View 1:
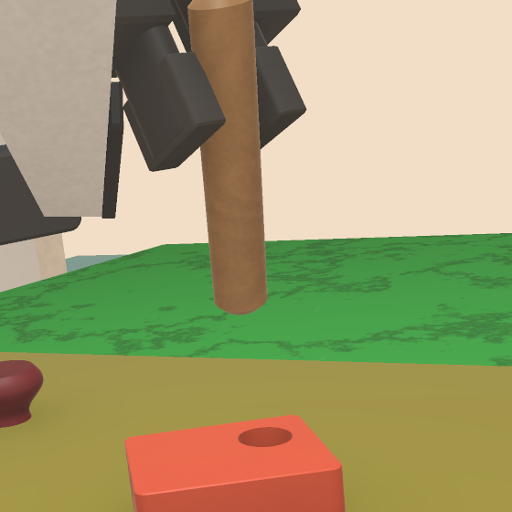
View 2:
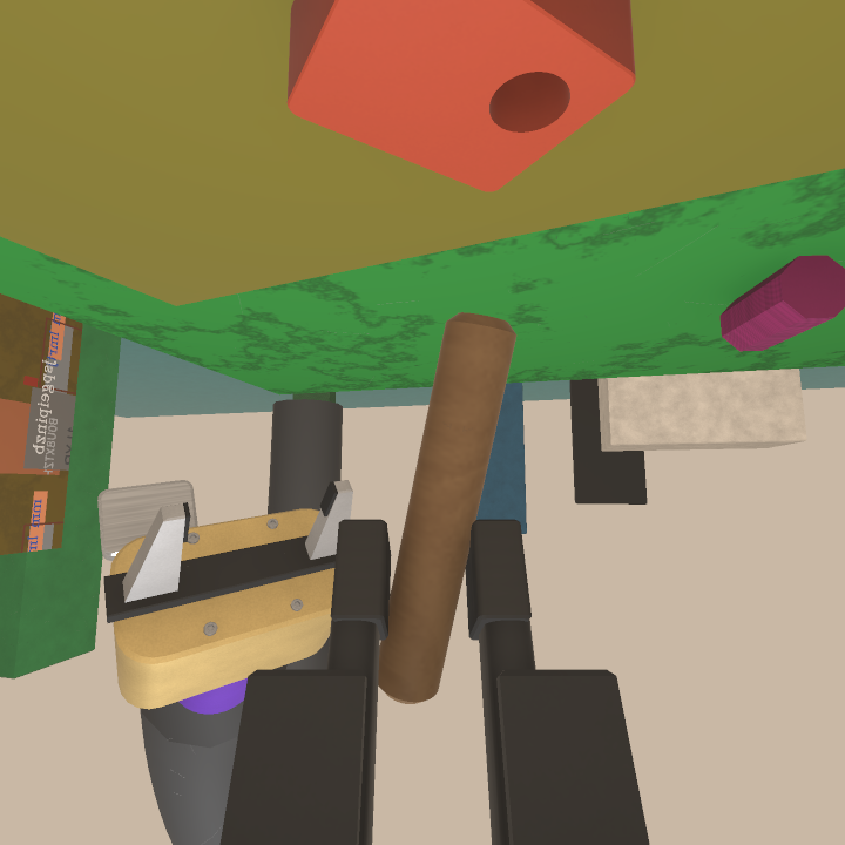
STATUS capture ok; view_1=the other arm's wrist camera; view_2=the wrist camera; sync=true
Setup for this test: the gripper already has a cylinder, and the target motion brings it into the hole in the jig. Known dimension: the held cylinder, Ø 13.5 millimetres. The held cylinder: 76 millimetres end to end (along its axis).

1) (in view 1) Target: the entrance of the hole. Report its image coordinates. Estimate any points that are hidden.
(264, 436)
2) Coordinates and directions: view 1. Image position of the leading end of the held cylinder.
(241, 305)
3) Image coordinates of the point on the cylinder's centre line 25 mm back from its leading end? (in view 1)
(234, 216)
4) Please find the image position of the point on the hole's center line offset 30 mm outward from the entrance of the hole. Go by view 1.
(255, 333)
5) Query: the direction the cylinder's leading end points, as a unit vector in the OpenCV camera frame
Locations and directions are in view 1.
[0.17, 0.84, 0.51]
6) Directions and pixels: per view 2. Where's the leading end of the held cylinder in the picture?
(483, 318)
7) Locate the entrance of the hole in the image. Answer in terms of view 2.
(529, 104)
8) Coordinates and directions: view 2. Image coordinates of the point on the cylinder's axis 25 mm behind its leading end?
(455, 447)
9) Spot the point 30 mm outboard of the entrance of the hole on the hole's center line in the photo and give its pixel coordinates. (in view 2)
(534, 254)
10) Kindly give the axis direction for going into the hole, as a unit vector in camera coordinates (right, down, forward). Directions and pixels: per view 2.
[0.00, -0.99, 0.14]
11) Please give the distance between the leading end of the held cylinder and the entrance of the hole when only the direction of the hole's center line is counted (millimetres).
40.1
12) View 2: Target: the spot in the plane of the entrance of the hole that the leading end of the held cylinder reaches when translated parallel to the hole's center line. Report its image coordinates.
(479, 123)
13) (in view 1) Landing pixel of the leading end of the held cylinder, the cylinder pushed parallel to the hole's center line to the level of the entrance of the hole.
(255, 450)
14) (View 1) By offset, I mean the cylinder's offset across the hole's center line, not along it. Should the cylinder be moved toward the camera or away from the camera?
away from the camera
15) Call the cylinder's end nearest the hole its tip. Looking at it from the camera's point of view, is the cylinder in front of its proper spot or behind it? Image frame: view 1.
front
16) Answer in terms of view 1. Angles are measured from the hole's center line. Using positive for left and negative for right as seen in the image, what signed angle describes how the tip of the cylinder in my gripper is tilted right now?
2°
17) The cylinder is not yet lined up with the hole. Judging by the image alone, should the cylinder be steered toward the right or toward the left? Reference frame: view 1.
Toward the right
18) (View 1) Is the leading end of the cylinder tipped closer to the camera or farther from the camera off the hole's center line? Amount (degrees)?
18° farther
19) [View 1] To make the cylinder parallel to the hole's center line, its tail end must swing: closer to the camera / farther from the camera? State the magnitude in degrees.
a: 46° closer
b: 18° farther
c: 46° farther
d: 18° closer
b
